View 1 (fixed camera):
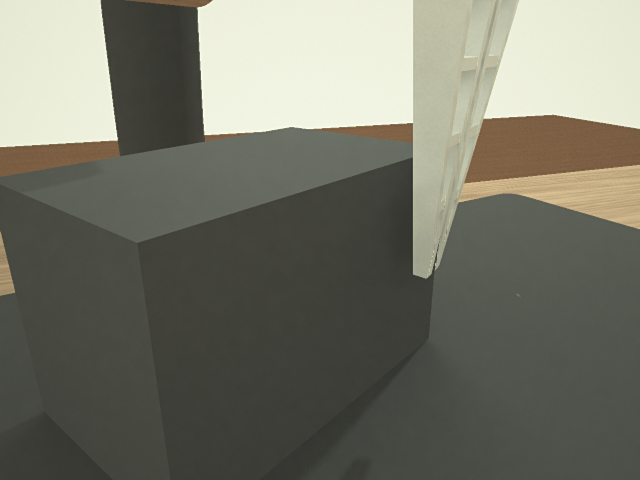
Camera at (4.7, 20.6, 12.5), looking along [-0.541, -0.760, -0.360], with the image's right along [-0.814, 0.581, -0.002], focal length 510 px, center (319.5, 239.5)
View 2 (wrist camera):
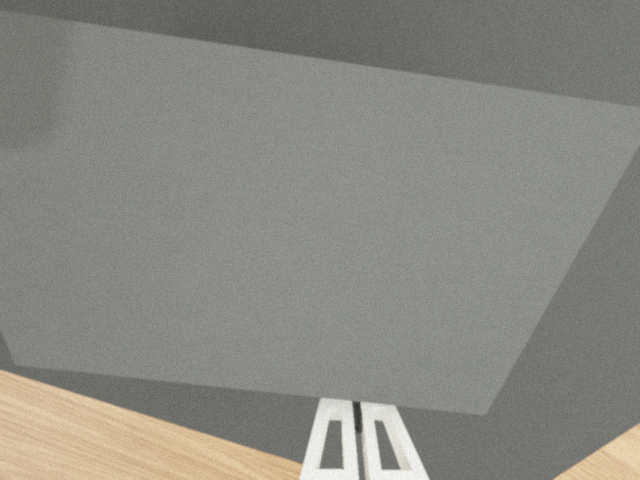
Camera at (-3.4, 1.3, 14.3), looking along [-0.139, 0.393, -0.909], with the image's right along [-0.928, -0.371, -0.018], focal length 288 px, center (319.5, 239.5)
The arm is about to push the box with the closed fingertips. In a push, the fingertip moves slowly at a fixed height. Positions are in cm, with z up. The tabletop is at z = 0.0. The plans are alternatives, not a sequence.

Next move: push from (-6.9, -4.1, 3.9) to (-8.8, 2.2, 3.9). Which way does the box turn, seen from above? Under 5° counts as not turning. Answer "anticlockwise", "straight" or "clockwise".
clockwise

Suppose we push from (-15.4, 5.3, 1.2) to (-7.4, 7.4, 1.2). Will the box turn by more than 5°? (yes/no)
yes

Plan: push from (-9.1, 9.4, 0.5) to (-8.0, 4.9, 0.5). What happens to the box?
It slides, and turns counterclockwise by about 20° (seen from above).

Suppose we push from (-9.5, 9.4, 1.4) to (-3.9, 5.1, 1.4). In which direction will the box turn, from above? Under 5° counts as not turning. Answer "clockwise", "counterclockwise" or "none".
counterclockwise
